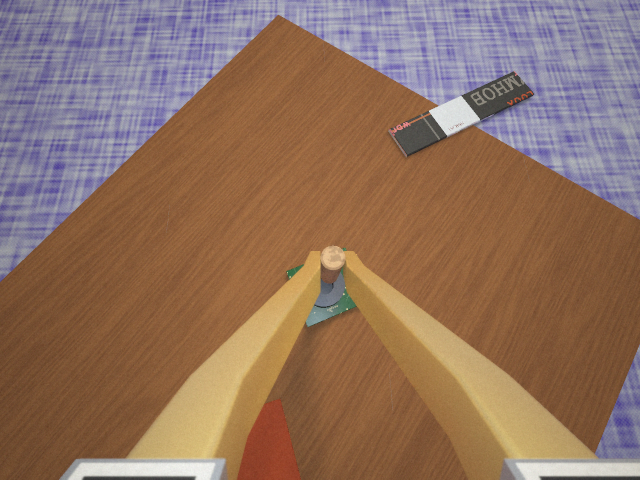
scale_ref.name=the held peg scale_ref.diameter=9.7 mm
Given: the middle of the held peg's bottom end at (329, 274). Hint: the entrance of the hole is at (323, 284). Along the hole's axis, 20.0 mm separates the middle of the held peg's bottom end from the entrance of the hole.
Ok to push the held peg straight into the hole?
Not yet. Shift the held peg 3 mm left and 3 mm down in the image. Then slide it straight in.
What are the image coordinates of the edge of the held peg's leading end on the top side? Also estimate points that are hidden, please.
(329, 267)
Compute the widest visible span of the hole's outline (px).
20 px
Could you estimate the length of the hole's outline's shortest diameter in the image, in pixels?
19 px
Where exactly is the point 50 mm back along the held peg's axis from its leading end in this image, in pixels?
(333, 257)
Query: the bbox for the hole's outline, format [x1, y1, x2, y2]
[313, 275, 333, 294]
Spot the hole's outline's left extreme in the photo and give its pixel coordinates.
(313, 284)
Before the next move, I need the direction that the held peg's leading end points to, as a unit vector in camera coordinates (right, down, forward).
[0.00, 0.25, 0.97]
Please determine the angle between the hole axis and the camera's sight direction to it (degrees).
7.7°
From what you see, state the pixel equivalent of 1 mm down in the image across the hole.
1.6
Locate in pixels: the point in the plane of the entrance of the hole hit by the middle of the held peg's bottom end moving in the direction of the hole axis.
(328, 280)
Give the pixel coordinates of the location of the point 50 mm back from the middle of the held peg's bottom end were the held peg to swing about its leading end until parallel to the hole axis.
(333, 253)
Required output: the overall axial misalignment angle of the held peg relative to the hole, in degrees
1.9°
